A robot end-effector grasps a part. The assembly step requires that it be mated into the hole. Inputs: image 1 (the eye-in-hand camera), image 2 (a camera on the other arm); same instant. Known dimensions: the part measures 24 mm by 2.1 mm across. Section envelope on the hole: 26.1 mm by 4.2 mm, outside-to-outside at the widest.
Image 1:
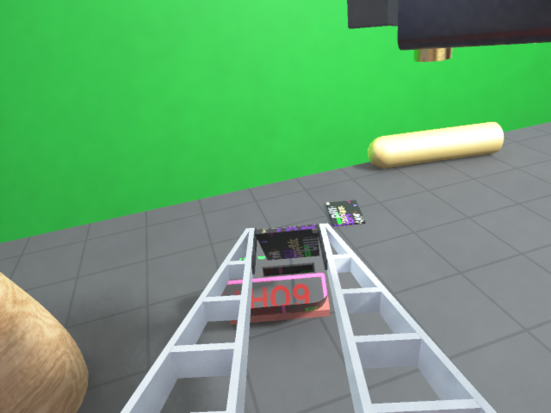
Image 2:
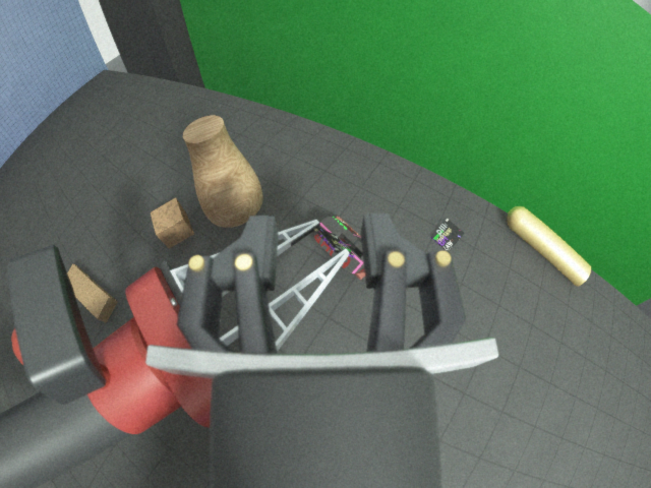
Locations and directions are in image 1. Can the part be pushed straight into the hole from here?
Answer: Not yet. Tilt the part's tail end 5 degrees to the right, pivoting on its leading end. Shift the part 3 mm to the left. Then slide it straight in.
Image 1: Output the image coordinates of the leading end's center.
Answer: (293, 256)
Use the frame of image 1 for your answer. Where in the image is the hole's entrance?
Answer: (288, 269)
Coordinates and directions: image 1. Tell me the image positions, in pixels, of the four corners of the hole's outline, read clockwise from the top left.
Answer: (262, 268), (312, 263), (313, 271), (262, 276)
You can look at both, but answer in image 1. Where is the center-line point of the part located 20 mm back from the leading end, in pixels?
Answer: (288, 240)
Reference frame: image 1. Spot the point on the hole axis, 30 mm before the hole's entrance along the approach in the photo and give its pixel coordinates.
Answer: (286, 249)
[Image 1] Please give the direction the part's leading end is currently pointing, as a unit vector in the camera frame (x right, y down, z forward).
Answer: [0.13, 0.44, 0.89]
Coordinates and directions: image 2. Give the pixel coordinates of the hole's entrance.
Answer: (350, 245)
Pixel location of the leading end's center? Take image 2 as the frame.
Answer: (343, 245)
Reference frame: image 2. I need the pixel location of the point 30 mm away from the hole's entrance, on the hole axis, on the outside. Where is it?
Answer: (336, 241)
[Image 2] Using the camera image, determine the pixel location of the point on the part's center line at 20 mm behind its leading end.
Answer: (331, 241)
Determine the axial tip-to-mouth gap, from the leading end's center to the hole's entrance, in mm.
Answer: 21
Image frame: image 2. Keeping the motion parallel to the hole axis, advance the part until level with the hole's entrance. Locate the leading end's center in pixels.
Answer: (352, 247)
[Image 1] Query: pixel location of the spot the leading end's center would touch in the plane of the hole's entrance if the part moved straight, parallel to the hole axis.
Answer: (293, 269)
